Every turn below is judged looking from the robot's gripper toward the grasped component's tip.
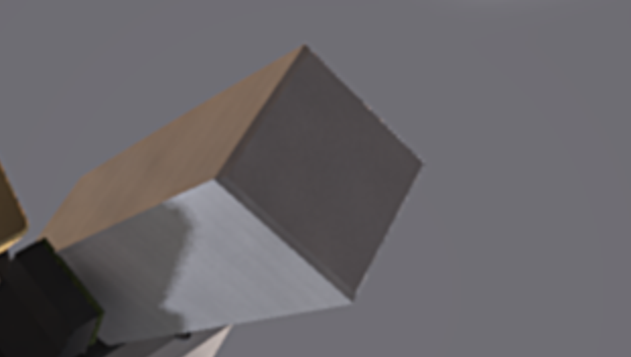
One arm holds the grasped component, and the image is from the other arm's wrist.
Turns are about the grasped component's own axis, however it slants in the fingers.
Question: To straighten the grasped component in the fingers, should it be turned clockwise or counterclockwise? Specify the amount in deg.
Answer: 24.2 deg counterclockwise
